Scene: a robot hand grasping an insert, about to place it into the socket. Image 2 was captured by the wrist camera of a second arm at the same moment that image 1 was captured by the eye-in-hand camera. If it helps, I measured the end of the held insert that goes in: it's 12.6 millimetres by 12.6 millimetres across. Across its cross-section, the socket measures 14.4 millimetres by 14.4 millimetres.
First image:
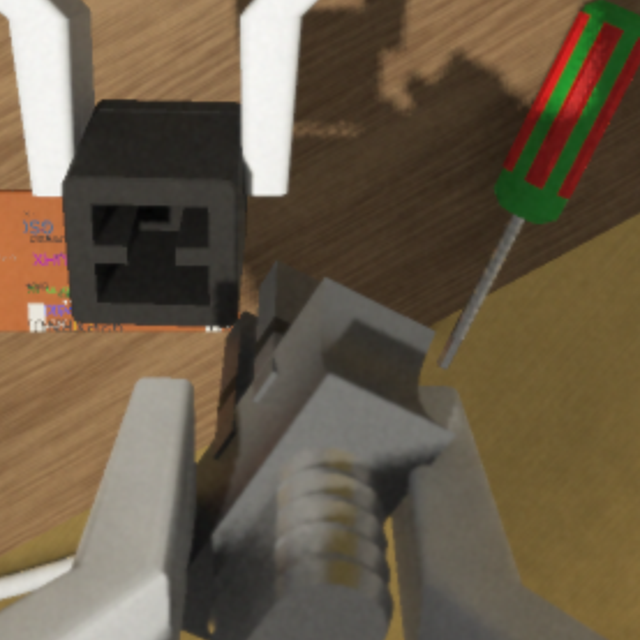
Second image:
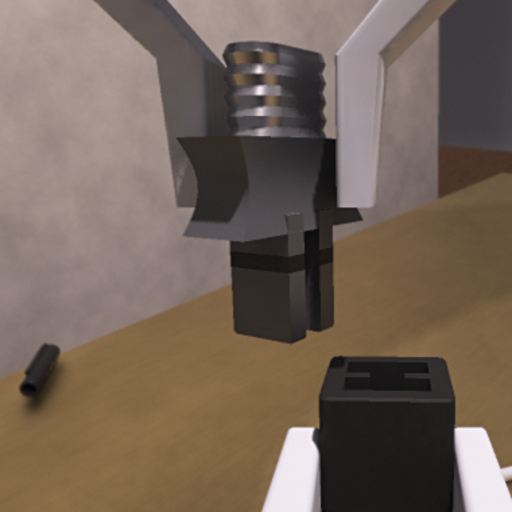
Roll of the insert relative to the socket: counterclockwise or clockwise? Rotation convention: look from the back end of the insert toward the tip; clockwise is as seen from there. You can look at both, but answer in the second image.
Clockwise
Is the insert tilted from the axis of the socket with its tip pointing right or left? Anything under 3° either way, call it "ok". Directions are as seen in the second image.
ok
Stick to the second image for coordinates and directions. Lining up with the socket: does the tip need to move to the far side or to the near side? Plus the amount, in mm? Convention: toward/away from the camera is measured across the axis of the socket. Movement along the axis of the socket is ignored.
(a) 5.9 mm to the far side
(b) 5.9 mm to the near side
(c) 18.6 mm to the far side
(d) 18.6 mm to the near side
b
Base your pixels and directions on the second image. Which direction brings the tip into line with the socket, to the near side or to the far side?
Near side
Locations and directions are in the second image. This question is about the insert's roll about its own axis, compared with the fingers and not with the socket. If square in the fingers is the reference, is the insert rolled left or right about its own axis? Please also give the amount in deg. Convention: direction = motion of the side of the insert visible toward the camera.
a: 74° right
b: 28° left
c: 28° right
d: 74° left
b
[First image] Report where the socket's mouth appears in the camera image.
(151, 256)
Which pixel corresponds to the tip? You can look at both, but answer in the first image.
(297, 319)
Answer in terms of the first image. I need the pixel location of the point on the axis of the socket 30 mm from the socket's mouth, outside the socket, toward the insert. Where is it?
(112, 418)
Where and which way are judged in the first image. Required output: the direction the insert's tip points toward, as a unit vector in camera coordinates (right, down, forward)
[0.04, -0.41, 0.91]
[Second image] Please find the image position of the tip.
(285, 330)
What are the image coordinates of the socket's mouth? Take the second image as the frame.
(387, 375)
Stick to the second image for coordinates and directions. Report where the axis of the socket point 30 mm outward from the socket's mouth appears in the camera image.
(387, 199)
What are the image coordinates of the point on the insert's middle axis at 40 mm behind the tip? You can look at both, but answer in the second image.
(277, 96)
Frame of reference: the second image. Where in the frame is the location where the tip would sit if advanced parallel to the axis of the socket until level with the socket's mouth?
(286, 366)
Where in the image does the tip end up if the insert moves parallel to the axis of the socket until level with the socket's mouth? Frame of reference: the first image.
(297, 288)
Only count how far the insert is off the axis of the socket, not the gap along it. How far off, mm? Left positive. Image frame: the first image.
-18.6 mm
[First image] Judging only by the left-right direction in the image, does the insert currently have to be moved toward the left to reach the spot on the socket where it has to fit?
Yes
